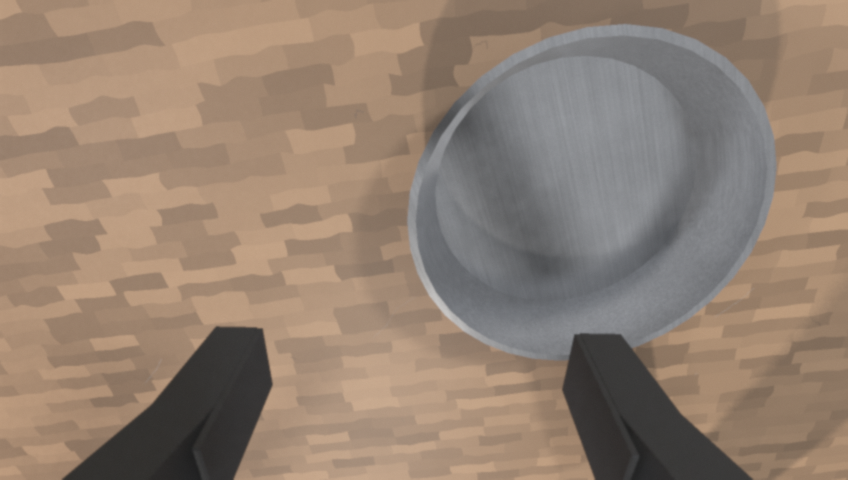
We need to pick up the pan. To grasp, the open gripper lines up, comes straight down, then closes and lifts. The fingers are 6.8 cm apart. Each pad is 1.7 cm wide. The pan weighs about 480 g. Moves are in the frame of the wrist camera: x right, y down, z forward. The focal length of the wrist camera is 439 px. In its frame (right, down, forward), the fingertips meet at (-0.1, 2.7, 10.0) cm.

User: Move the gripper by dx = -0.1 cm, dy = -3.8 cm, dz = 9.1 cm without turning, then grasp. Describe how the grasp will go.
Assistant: It swings in the fingers, since they grip too far from its center of mass.
